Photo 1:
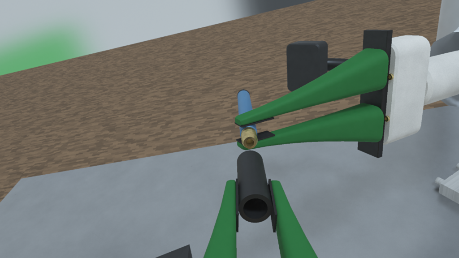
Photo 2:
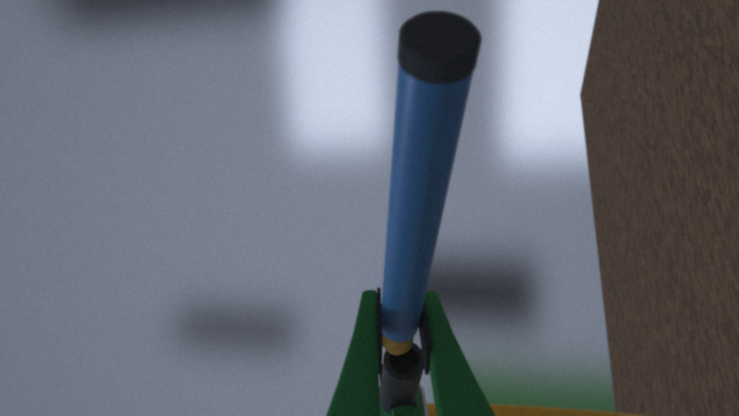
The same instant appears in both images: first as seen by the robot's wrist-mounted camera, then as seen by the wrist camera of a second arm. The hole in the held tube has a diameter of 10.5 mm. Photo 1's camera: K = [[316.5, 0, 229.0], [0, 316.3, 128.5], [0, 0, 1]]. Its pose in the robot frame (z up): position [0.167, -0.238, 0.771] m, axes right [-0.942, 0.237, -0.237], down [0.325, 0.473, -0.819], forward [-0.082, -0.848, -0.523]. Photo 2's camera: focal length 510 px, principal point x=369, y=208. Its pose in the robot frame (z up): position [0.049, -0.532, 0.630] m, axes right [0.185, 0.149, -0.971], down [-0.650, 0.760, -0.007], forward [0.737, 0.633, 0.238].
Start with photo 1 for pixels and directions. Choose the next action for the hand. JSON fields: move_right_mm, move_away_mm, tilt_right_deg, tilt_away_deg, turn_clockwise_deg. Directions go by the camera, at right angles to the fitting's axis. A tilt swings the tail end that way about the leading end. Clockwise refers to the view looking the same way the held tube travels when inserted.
{"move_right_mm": 1.4, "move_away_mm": -3.7, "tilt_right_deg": 0, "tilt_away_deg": 0, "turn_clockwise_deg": 0}
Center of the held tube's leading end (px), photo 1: x=249, y=161
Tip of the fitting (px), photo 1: x=249, y=142
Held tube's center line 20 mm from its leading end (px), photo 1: x=252, y=180
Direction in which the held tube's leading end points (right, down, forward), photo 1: [0.01, -0.36, 0.93]
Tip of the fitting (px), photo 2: x=396, y=343
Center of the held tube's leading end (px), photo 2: x=404, y=359
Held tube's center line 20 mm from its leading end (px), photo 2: x=400, y=378
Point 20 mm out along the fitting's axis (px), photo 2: x=393, y=365
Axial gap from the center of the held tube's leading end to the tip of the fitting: 18.1 mm
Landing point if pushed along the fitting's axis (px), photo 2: x=408, y=339
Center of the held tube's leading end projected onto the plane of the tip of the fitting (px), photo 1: x=248, y=148

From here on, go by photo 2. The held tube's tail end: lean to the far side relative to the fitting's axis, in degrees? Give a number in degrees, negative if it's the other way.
0
